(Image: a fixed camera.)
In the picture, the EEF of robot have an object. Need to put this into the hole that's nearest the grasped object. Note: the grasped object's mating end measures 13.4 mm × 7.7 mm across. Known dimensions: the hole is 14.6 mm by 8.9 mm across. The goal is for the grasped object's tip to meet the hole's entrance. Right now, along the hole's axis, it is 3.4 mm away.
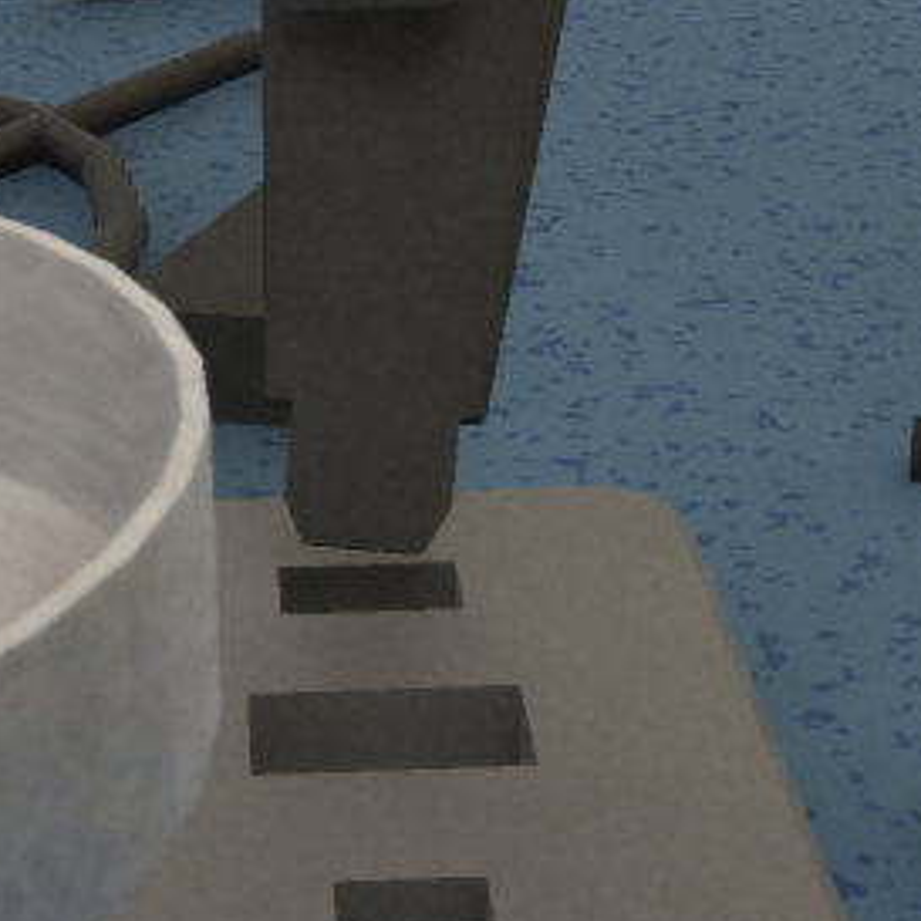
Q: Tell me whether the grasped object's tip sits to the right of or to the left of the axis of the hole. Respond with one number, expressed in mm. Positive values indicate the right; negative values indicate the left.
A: -0.5
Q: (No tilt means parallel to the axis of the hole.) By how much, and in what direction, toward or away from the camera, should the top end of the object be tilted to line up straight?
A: 27° toward the camera
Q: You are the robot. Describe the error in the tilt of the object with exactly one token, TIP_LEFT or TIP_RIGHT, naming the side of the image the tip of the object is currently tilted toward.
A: TIP_LEFT
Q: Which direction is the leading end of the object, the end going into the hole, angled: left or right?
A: left
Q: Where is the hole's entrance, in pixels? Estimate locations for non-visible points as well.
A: [369, 587]
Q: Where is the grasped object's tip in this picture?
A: [362, 548]
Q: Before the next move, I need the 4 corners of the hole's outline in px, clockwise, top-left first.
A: [277, 567], [454, 561], [464, 608], [281, 614]
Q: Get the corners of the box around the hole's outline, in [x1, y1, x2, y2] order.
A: [277, 561, 464, 614]
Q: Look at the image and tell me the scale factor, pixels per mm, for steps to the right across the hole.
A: 12.3
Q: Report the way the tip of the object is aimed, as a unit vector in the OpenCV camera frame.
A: [-0.09, 0.99, -0.09]
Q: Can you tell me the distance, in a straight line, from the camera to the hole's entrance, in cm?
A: 23.0 cm
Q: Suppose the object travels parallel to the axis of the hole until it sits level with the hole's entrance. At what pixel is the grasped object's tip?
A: [363, 586]
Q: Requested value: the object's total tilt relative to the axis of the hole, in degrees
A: 28
